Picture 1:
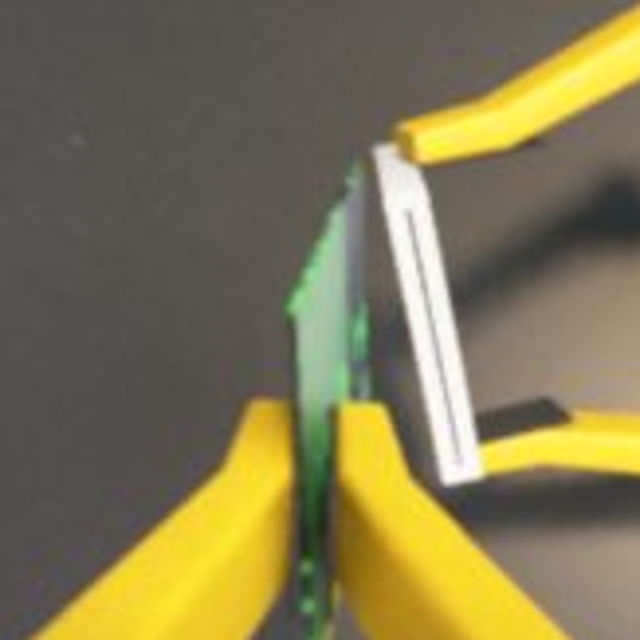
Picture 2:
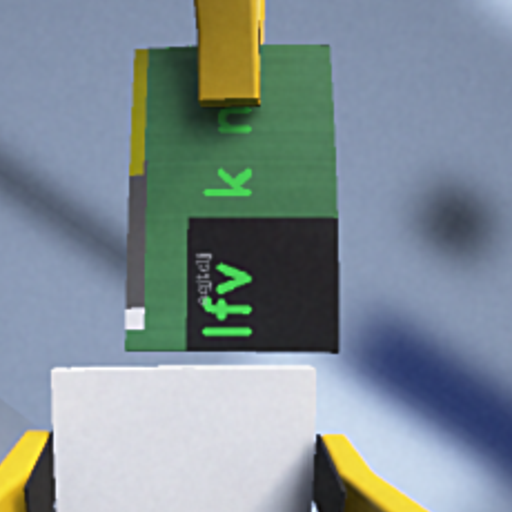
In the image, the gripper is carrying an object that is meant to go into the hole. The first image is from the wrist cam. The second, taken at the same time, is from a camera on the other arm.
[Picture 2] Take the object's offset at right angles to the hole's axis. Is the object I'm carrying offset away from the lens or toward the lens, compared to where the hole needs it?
It's offset away from the lens.

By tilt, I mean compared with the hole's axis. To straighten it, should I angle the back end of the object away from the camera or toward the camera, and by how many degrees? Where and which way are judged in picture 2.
Toward the camera, 6 degrees

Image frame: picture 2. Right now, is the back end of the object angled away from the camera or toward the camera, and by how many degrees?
Away from the camera, 6 degrees

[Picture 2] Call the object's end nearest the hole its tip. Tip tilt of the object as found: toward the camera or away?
As found, the tip is tilted 6° toward the camera.

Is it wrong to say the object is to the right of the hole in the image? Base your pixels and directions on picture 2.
No
